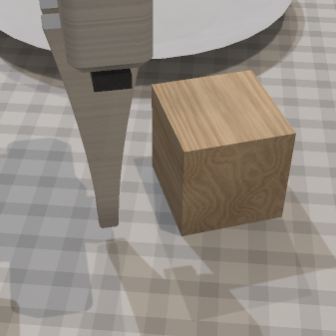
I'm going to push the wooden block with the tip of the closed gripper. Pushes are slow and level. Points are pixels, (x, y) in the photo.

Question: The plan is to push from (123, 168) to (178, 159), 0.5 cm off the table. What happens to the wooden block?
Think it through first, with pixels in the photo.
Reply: In the photo, it goes mostly right.
The center of mass is at (217, 151). Projected to the push's height, it's at (214, 183).
The push's line passes above the center of mass.
Pushing right, above the center of mass, turns it clockwise.
Answer: It slides, and turns clockwise by about 25° (seen from above).
